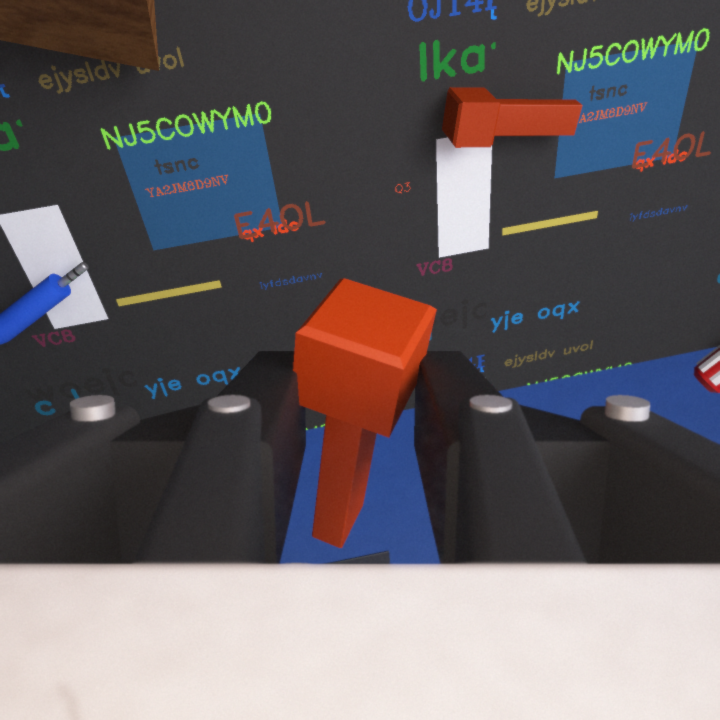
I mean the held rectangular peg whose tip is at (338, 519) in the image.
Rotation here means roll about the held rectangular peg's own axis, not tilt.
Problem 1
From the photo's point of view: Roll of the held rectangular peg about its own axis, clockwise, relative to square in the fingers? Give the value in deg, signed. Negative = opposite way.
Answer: 21

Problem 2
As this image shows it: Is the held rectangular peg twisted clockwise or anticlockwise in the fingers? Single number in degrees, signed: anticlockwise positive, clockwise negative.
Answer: -21

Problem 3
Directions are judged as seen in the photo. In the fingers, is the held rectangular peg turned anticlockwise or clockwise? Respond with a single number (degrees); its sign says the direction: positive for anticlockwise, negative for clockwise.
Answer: -21

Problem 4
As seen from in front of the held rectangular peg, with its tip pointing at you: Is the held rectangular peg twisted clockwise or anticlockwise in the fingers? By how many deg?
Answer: 21° anticlockwise
